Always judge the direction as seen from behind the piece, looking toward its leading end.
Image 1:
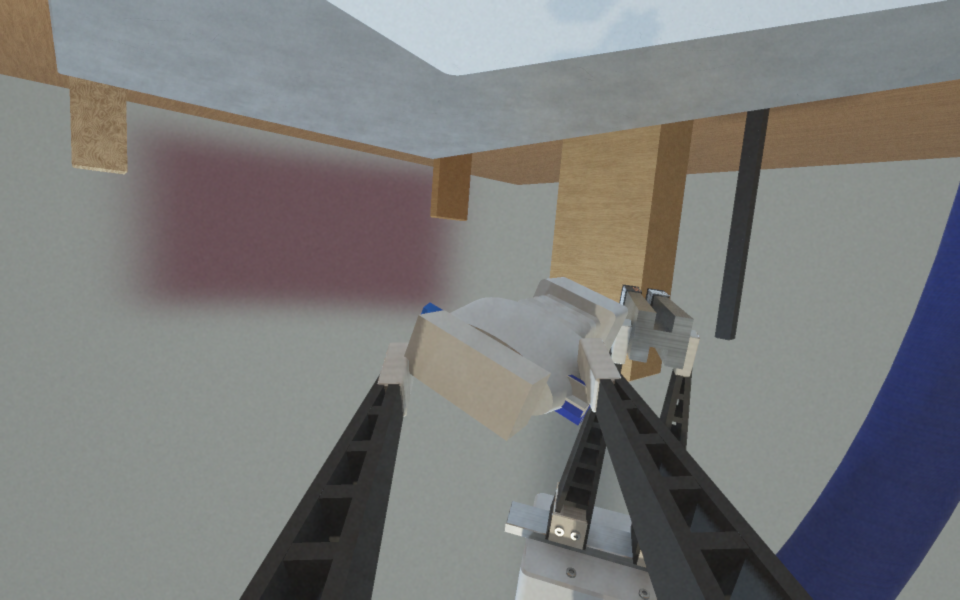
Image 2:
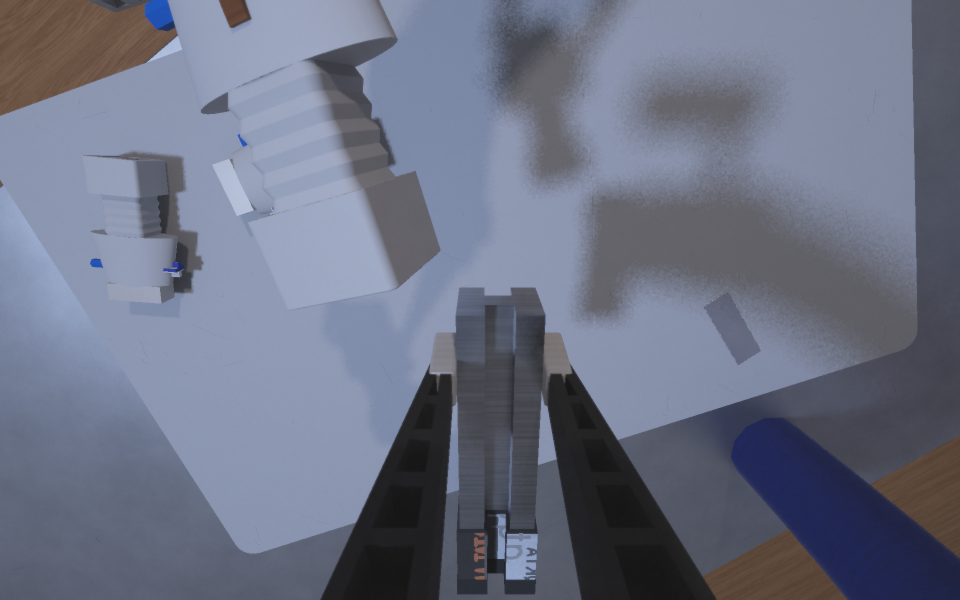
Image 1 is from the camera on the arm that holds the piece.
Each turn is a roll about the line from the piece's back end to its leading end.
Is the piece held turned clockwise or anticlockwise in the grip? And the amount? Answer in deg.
clockwise, 25.2 degrees
